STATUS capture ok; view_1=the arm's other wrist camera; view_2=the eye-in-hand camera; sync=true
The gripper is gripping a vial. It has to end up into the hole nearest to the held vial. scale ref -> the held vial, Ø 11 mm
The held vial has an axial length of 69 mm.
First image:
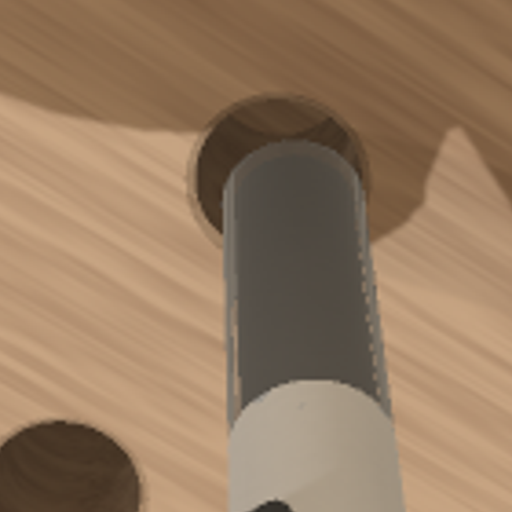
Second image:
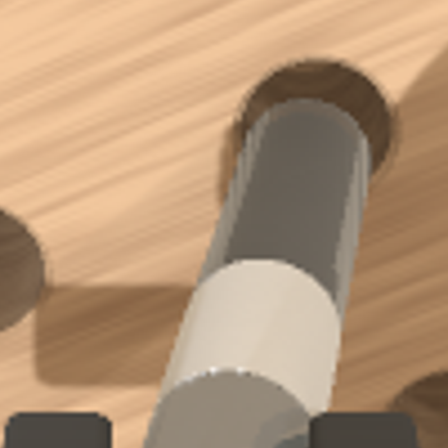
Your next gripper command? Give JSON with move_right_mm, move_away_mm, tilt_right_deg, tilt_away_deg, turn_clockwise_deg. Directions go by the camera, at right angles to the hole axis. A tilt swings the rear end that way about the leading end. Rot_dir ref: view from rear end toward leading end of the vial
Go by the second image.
{"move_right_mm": 1.0, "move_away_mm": -0.7, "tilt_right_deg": 8, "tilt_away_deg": 4, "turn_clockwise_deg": 0}
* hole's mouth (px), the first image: (278, 182)
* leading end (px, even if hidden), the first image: (292, 198)
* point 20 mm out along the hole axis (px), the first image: (276, 278)
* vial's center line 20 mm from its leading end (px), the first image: (303, 333)
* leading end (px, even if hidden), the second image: (307, 156)
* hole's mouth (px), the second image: (316, 134)
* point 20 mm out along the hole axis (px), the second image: (330, 236)
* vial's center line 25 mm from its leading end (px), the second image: (276, 275)
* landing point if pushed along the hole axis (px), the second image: (306, 143)
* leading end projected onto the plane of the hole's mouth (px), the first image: (292, 186)
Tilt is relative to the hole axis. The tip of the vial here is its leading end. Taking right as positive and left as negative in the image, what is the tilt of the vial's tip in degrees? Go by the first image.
-2°
